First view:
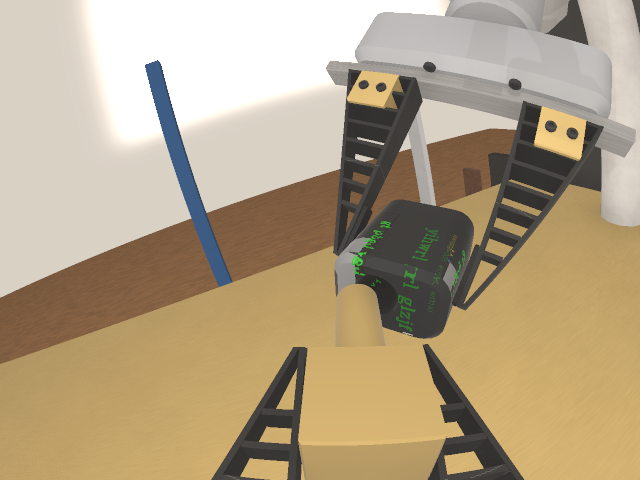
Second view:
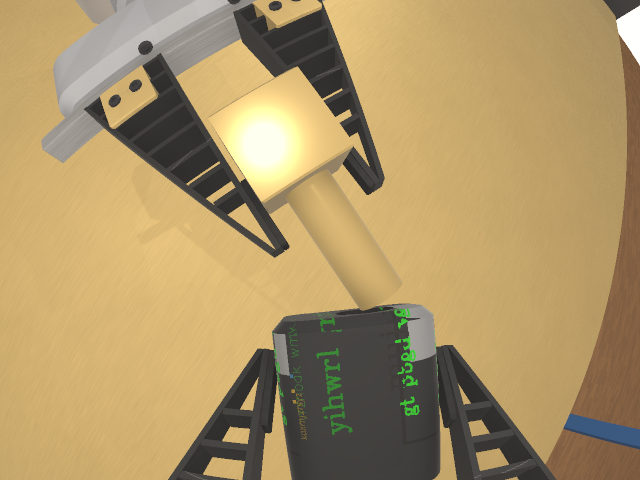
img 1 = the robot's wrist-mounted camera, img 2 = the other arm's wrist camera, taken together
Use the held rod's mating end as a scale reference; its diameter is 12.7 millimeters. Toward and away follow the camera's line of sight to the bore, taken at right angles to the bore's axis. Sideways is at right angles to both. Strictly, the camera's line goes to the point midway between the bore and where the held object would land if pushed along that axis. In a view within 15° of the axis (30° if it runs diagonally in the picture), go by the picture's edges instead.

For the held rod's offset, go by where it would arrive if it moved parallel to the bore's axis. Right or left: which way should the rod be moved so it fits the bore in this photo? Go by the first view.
right
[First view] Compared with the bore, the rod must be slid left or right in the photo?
Right
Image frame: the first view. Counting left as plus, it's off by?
4 mm
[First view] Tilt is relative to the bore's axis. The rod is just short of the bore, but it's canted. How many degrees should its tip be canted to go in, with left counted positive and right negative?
-22.6°
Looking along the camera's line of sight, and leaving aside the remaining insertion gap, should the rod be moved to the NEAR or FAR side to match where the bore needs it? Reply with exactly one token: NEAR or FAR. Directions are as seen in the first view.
NEAR
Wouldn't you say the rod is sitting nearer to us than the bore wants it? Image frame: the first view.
No
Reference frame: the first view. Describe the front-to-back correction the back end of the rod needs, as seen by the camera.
Leaning away from the camera
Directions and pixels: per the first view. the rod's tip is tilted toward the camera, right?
no
